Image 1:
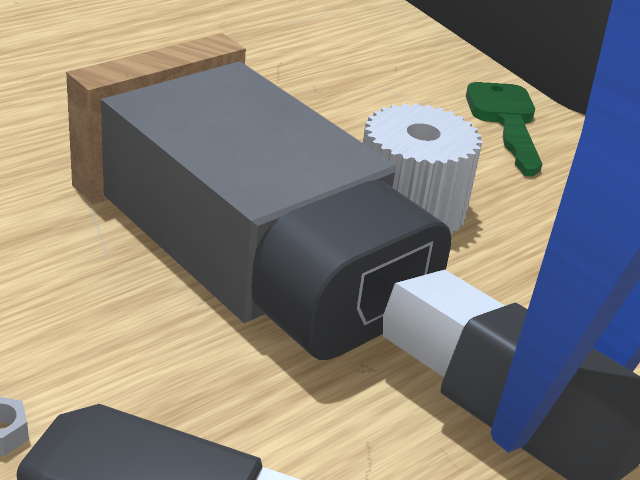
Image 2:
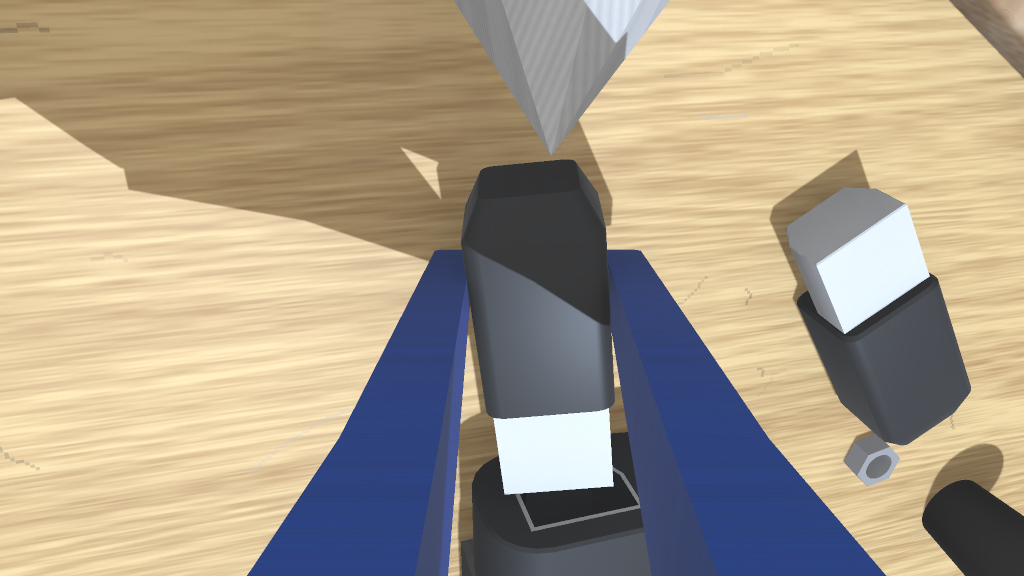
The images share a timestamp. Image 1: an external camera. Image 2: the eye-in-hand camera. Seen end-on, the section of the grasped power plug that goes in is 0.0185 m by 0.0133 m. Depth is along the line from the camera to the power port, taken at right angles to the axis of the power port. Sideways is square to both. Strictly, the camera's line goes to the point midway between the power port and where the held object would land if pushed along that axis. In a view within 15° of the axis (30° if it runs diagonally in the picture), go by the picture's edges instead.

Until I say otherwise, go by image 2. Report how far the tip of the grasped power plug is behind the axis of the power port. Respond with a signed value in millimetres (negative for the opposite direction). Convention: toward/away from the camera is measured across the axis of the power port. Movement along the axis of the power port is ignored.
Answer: 2.2
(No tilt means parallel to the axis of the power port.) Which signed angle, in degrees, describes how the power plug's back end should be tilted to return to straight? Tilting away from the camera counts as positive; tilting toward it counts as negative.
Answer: +3°
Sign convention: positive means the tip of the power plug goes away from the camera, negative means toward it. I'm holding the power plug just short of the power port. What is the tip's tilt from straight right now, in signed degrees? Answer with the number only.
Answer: 3
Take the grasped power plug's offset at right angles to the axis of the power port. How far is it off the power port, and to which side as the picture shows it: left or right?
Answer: 3.0 mm to the left
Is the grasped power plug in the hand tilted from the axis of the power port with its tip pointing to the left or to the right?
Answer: Right
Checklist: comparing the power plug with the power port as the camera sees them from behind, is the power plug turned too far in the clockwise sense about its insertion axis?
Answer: Yes
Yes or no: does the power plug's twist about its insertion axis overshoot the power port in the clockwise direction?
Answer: Yes
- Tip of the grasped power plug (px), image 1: (409, 302)
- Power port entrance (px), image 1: (393, 285)
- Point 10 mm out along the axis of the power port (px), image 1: (427, 311)
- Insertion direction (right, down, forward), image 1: [-0.64, -0.49, 0.58]
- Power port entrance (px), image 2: (573, 489)
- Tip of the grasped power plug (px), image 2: (557, 464)
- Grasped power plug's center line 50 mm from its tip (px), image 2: (531, 204)
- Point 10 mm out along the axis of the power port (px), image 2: (575, 444)
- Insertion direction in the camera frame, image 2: [0.00, 0.89, 0.45]
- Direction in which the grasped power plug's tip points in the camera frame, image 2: [0.10, 0.87, 0.48]
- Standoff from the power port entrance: 3.5 mm
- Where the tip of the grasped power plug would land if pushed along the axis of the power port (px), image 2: (556, 480)
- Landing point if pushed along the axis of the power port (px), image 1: (398, 294)
